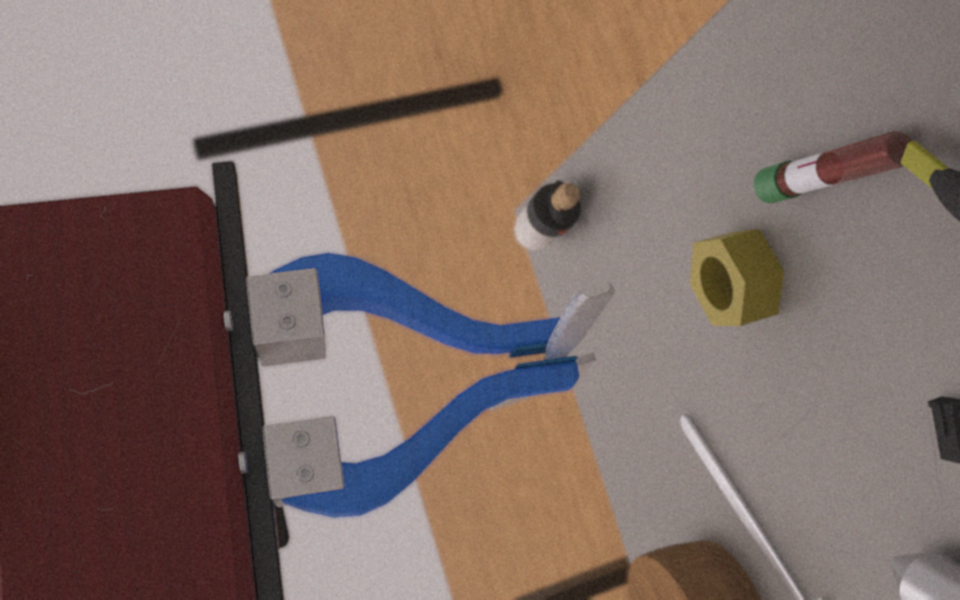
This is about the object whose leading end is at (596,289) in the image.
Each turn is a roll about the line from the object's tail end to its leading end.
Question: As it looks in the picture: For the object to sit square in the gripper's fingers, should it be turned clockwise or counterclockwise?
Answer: clockwise
